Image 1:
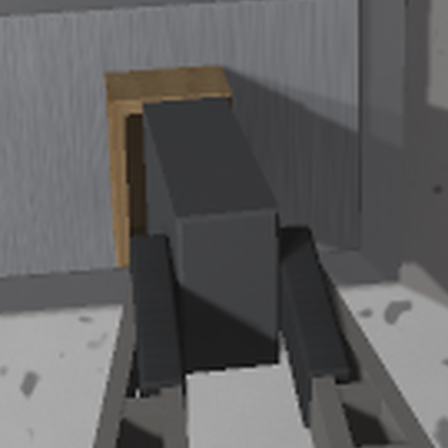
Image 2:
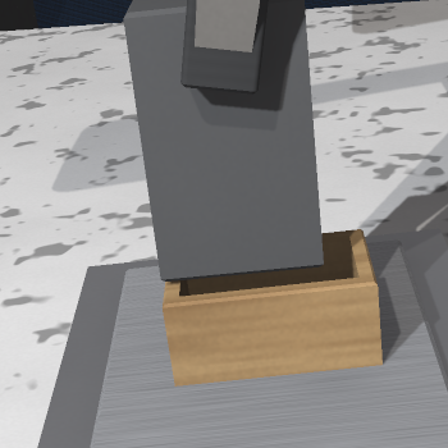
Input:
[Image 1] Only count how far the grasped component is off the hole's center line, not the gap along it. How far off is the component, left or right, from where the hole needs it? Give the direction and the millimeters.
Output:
3 mm right
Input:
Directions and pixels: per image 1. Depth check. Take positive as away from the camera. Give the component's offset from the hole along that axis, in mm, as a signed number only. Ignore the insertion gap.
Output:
-3
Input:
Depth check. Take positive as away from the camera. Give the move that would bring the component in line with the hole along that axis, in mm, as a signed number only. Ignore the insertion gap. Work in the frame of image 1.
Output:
+3
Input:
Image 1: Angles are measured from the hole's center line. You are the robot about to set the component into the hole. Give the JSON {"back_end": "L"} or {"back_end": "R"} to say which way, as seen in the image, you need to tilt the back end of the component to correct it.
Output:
{"back_end": "L"}
